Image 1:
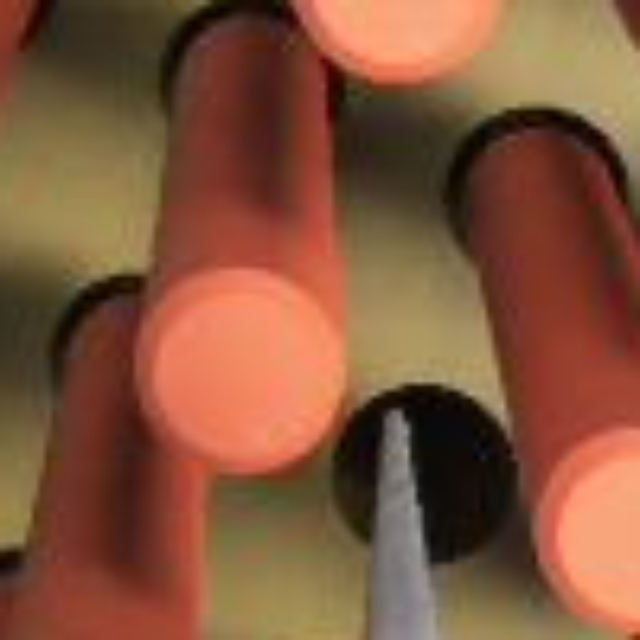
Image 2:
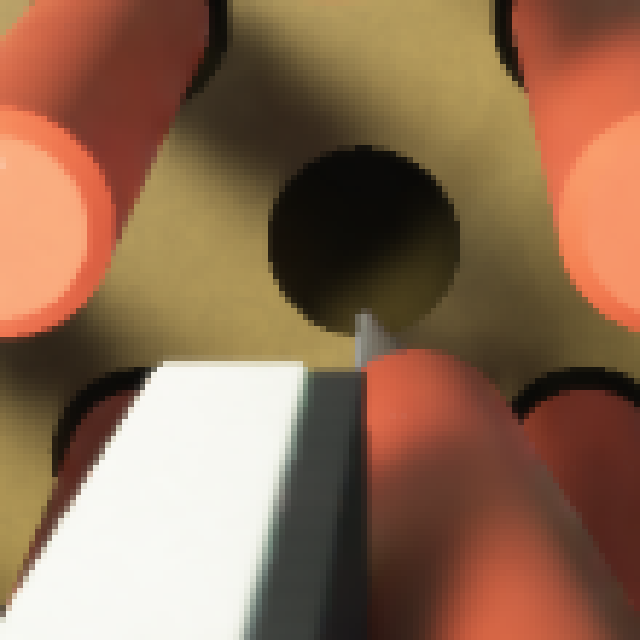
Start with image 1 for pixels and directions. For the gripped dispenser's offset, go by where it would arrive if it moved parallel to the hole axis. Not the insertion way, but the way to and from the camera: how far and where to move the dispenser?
4.5 mm farther from the camera
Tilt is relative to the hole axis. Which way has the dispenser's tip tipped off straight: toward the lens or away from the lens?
Toward the lens, by 6.6°.
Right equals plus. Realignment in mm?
1.5 mm
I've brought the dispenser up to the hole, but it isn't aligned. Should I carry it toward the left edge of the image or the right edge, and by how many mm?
The right edge, 1.5 mm
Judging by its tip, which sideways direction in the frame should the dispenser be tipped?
Left
